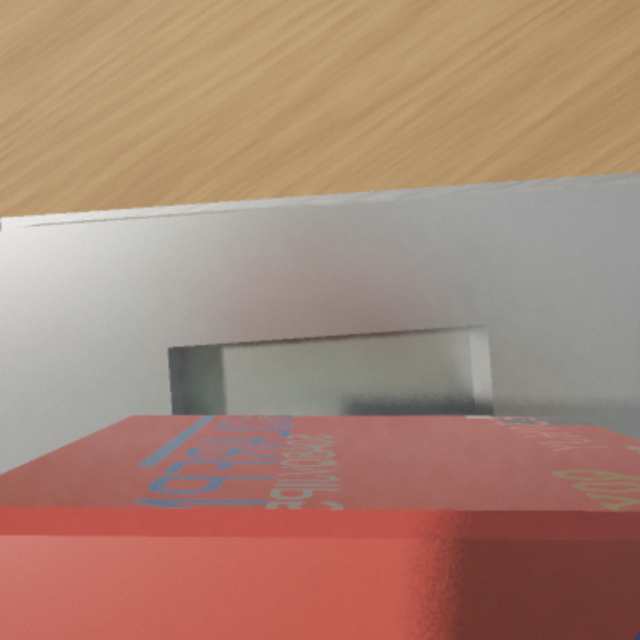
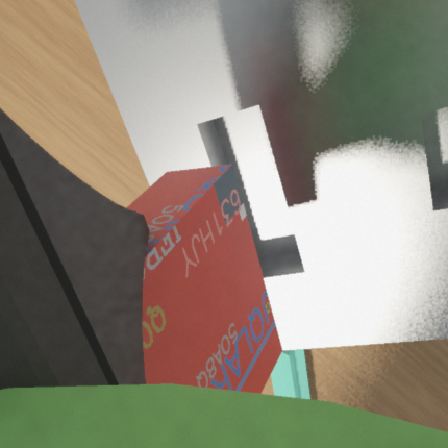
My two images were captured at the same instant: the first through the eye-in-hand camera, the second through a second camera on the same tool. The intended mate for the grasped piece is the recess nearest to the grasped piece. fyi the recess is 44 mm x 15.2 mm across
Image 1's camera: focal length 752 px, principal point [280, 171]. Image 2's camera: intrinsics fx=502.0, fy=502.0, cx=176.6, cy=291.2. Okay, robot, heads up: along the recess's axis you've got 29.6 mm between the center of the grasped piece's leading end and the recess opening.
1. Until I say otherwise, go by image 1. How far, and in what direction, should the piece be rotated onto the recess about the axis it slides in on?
4 degrees counterclockwise

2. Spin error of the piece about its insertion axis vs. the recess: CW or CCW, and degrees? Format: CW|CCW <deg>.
CW 4

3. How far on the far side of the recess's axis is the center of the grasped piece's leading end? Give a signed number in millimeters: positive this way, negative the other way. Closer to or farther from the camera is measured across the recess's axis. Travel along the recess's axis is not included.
1

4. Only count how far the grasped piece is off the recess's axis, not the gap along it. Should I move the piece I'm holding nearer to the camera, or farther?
I should move it nearer.

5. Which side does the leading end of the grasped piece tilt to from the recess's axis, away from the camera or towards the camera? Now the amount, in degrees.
Away, 11 degrees

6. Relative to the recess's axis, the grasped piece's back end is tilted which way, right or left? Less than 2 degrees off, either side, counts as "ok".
ok
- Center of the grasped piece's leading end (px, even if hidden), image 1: [347, 488]
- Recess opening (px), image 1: [331, 391]
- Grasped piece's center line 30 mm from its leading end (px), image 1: [367, 592]
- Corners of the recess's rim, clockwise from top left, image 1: [167, 347], [487, 324], [495, 436], [175, 458]
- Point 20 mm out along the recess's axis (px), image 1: [342, 441]
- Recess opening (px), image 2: [253, 202]
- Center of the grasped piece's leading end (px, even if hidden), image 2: [230, 264]
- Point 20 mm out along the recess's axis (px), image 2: [235, 241]
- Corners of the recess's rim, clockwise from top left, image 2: [196, 124], [259, 105], [305, 272], [249, 280]
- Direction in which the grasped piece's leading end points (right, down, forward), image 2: [0.47, -0.59, 0.65]
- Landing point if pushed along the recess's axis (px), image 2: [259, 202]
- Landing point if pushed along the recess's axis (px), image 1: [329, 401]

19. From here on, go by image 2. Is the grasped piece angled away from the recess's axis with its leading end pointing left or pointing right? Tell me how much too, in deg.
Right, 8 degrees

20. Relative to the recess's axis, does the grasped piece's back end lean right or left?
Left
